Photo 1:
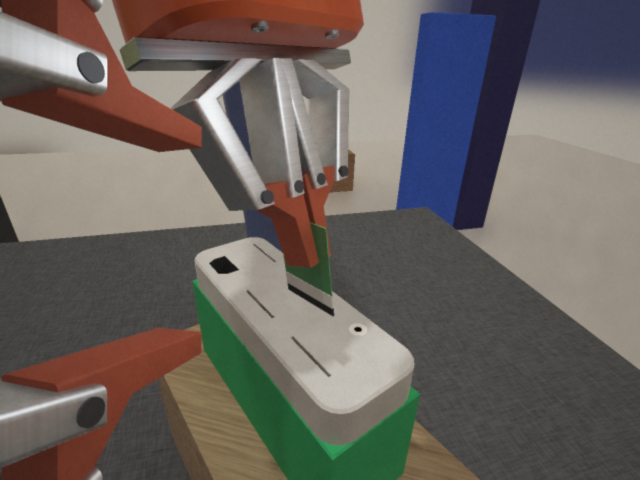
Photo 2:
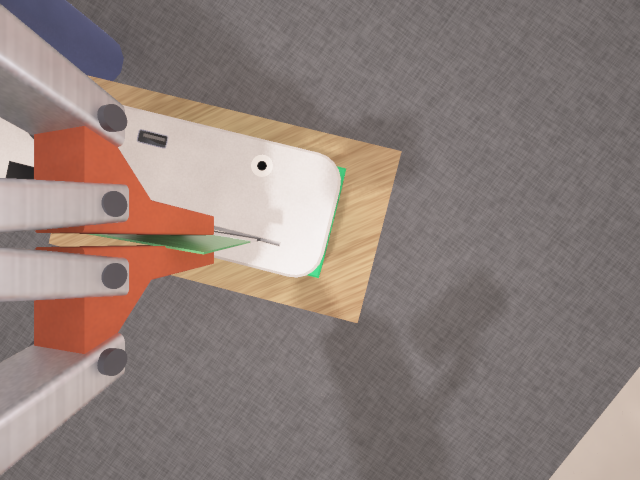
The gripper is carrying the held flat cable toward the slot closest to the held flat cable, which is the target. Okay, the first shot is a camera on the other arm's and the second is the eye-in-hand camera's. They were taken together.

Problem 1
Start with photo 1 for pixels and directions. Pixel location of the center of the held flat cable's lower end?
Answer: (309, 301)

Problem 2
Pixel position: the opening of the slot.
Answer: (309, 355)

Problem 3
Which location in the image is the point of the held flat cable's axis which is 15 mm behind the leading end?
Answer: (306, 272)

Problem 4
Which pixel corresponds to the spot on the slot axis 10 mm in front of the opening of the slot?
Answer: (309, 338)

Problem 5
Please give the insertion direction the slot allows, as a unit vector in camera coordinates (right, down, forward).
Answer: [-0.02, 0.89, 0.46]

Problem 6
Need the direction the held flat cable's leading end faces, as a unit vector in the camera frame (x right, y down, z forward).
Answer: [0.09, 0.89, 0.45]

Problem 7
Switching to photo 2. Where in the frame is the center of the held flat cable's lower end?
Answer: (218, 232)

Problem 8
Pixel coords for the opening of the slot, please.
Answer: (245, 235)

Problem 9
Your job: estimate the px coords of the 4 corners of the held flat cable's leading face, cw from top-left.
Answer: (178, 224), (259, 238), (259, 240), (178, 227)

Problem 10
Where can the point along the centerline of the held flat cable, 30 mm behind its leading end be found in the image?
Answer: (166, 239)

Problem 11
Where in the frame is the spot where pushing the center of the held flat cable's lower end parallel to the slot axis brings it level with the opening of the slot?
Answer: (241, 232)

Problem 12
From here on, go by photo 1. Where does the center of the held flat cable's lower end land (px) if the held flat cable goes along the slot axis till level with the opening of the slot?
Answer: (309, 352)

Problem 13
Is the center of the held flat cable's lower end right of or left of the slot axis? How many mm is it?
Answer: left, 0.2 mm

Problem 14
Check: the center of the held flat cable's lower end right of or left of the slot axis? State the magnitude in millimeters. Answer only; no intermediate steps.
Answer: left, 0.2 mm

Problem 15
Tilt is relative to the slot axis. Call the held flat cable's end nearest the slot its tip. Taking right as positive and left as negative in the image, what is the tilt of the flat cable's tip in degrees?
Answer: 6°

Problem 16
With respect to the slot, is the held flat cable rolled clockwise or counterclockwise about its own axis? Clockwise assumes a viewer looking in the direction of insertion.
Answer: counterclockwise

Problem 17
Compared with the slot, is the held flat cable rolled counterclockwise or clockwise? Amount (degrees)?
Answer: counterclockwise, 5 deg

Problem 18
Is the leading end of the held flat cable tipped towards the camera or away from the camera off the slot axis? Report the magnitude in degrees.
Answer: towards, 1 deg

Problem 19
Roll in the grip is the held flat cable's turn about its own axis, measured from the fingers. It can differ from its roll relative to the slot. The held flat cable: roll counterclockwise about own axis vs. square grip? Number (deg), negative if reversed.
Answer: -9

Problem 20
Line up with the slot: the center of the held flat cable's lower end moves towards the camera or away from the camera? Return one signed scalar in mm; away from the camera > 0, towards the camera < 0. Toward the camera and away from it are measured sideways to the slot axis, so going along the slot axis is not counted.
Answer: -1.8

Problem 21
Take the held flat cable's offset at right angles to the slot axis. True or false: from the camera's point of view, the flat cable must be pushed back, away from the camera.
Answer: False

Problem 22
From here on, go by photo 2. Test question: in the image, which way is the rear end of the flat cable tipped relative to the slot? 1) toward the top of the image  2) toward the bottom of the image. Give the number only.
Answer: 2

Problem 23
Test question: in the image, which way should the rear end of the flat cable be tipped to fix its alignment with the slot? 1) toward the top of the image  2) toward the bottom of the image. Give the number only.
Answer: 1
